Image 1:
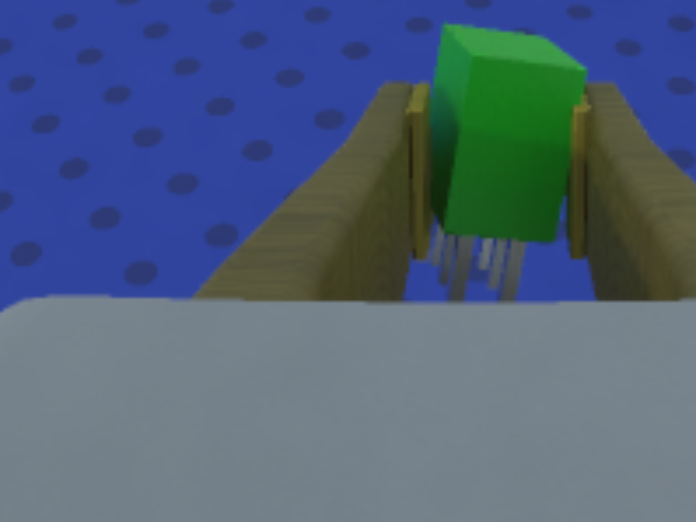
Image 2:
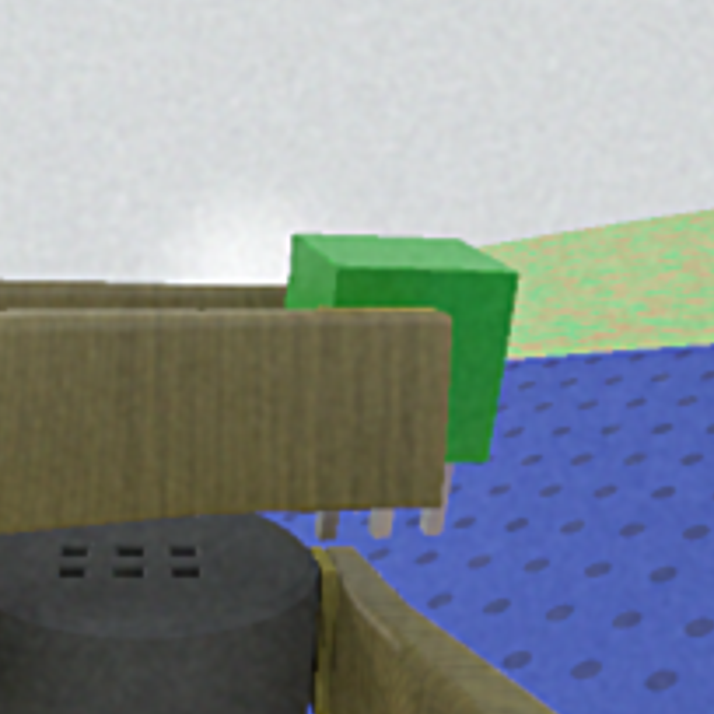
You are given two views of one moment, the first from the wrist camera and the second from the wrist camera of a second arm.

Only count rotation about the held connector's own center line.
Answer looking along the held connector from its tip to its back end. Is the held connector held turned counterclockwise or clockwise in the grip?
Clockwise
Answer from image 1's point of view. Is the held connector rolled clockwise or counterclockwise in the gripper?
Counterclockwise
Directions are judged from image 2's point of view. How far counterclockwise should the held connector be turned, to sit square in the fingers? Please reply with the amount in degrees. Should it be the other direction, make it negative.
-12
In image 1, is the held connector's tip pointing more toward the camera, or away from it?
Away
